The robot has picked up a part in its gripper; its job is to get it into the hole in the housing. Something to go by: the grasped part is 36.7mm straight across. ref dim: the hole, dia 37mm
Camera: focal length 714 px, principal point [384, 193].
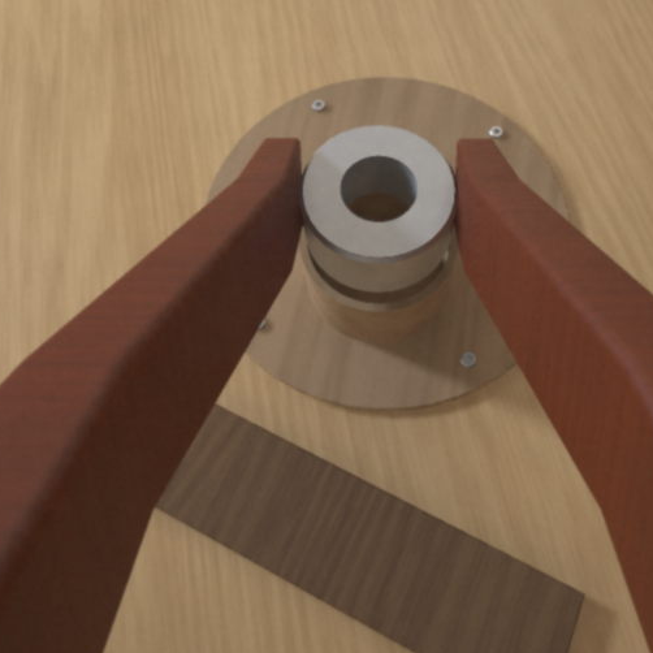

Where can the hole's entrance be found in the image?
[378, 236]
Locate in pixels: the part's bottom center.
[378, 223]
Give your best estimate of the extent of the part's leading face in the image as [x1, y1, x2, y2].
[304, 161, 451, 291]
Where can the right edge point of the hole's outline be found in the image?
[450, 236]
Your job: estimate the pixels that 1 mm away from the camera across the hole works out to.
3.5
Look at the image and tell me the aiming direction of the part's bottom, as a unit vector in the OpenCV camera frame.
[-0.02, 0.50, 0.87]
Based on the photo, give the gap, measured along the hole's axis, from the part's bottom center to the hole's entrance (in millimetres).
7.3 mm
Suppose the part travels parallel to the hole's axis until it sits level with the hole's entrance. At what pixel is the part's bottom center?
[378, 236]
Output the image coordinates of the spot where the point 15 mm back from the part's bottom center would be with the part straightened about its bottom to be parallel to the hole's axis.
[378, 193]
